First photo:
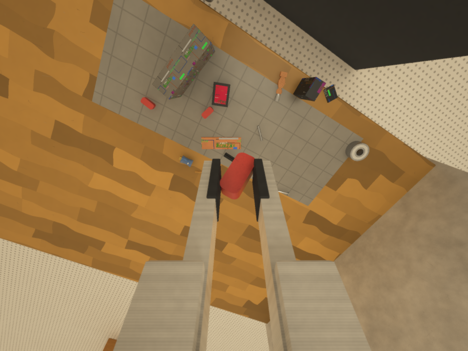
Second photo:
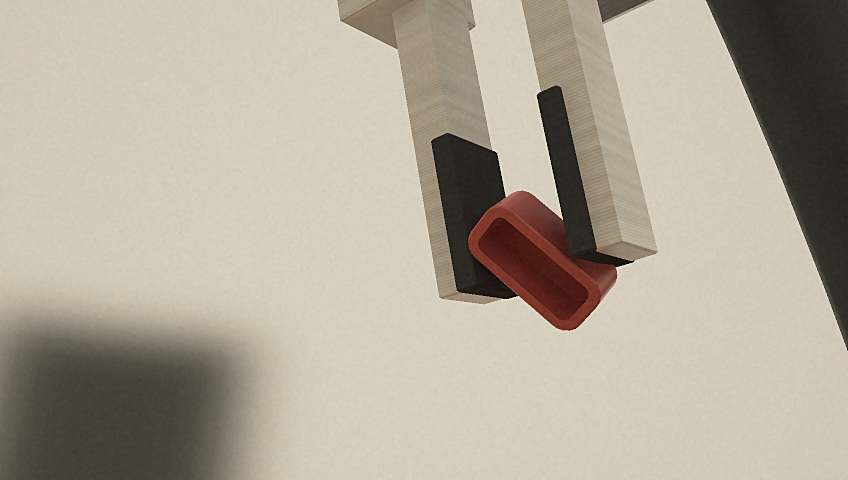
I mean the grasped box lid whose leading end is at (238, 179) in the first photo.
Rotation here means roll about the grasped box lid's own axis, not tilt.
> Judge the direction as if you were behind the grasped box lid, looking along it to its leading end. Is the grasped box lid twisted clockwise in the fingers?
yes
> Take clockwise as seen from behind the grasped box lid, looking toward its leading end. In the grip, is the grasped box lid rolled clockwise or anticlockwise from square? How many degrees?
clockwise, 29°
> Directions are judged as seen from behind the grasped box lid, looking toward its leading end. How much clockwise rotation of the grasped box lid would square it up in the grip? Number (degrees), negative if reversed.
-29
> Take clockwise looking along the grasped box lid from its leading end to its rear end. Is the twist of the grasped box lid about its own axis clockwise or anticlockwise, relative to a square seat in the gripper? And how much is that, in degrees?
anticlockwise, 29°
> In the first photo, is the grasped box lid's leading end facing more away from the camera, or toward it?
away
